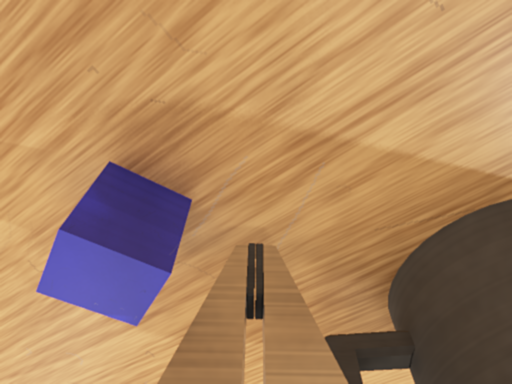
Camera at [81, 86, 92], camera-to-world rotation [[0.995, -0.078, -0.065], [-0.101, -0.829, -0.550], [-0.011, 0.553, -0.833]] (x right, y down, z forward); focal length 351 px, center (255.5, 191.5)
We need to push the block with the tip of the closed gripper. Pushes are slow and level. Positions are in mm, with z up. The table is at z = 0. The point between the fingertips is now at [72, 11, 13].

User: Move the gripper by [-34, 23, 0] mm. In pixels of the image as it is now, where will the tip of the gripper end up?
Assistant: [124, 202]

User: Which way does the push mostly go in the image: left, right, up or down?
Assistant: left

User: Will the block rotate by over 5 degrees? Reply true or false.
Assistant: true
